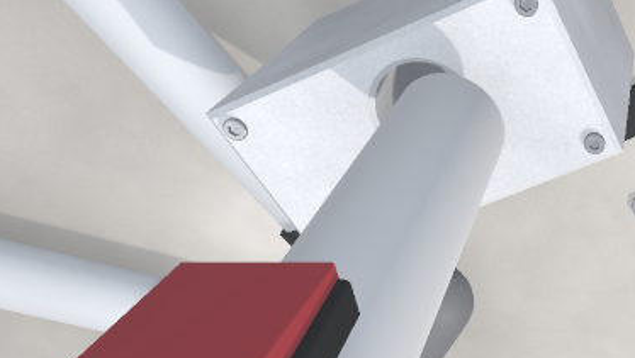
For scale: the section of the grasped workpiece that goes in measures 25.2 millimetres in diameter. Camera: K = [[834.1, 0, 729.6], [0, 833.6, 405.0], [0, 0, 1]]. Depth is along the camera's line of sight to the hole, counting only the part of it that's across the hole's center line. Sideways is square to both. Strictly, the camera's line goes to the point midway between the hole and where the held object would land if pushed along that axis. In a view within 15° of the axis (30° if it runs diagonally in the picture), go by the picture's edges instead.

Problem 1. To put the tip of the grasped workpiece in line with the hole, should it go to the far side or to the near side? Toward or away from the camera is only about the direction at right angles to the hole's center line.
far side
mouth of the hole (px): (427, 116)
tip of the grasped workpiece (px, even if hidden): (452, 124)
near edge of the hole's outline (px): (450, 74)
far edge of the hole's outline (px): (404, 155)
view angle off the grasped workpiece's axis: 25.0°
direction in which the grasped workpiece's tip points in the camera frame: [-0.05, -0.63, 0.77]
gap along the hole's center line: 10.5 mm
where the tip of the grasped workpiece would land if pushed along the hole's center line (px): (460, 109)
